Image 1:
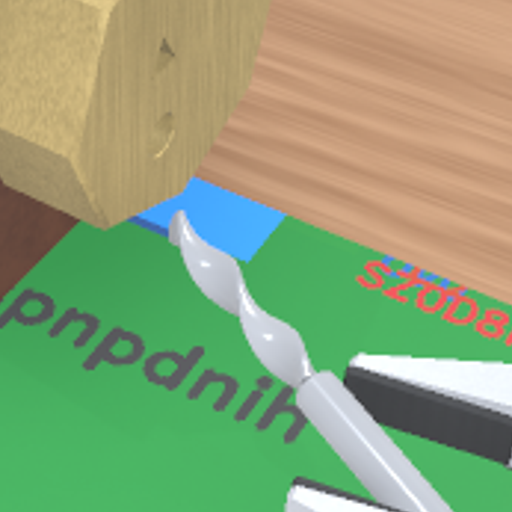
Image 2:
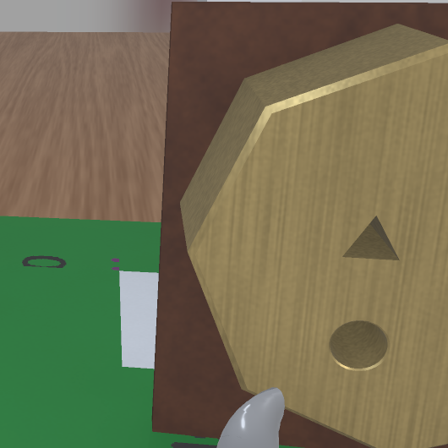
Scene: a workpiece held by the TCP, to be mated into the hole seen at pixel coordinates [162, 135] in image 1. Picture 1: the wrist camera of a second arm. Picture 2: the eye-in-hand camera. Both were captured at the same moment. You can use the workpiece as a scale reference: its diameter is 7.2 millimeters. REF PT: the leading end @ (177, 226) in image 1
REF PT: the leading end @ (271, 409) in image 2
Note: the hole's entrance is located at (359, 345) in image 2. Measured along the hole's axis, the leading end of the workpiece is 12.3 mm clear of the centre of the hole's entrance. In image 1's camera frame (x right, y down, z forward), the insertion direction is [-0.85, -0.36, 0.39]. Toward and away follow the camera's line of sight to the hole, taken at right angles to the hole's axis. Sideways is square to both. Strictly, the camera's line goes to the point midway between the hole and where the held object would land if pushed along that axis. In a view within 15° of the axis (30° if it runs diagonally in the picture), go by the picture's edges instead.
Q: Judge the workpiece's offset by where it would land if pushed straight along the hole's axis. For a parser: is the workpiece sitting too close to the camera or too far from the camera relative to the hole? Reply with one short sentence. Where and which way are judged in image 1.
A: It is too close to the camera.

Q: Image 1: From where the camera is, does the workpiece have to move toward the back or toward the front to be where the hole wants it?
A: back

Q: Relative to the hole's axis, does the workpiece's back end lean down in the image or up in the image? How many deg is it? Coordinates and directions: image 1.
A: Down, 19°

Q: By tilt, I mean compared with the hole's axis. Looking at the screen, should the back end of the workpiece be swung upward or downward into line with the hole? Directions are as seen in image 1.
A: upward

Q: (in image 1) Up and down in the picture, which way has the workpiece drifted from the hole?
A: Down

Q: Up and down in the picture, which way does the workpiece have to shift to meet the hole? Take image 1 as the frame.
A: Up

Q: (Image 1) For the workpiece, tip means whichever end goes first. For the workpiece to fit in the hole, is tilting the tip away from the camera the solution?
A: No

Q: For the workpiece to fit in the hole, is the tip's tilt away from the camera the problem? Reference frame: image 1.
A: Yes
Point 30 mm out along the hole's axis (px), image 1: (316, 201)
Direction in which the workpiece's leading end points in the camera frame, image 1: [-0.52, -0.57, 0.64]
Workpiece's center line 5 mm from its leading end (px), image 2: (259, 429)
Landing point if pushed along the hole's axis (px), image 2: (257, 357)
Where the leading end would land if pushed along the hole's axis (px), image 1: (114, 198)

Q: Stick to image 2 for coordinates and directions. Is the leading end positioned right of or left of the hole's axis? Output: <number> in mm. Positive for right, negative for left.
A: -14.6

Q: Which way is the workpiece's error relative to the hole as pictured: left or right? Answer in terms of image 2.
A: Left
